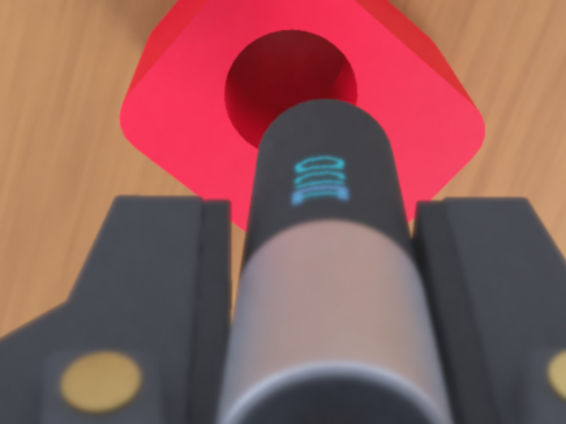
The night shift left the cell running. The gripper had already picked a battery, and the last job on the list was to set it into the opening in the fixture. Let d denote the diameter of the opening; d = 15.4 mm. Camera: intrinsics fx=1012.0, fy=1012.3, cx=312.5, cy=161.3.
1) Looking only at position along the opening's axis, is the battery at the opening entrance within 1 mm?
no

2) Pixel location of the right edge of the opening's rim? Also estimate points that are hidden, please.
[357, 85]

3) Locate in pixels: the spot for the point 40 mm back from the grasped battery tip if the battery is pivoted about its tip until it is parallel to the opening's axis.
[363, 380]

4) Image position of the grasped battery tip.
[325, 163]

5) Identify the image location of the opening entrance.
[291, 95]

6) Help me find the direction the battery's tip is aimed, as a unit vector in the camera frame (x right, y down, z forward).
[0.00, -0.36, 0.93]

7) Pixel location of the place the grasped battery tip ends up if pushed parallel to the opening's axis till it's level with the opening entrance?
[317, 121]

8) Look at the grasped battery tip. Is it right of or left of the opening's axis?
right

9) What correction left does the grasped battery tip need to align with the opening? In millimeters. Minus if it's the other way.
2.6

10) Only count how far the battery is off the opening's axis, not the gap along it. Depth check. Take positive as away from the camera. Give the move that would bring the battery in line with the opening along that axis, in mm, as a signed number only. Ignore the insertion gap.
-3.6

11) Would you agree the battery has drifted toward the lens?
No

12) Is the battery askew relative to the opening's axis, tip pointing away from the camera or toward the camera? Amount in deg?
away, 1 degree

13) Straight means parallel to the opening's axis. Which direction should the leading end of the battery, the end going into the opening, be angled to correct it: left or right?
left

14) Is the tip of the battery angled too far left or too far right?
Too far right

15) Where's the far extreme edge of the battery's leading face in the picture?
[333, 225]

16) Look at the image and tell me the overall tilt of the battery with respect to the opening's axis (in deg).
3 degrees
